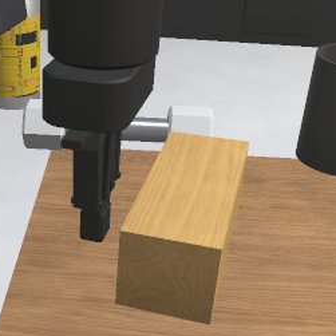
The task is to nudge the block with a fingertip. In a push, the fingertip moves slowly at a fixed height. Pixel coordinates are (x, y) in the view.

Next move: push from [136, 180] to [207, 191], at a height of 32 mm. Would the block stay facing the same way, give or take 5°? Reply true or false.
false
